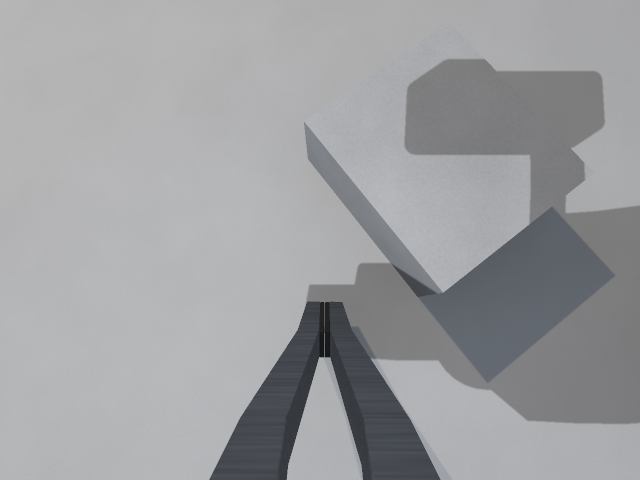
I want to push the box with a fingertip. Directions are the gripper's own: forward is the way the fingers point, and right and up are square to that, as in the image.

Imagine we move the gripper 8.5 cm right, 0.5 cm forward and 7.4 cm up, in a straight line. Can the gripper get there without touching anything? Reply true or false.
false
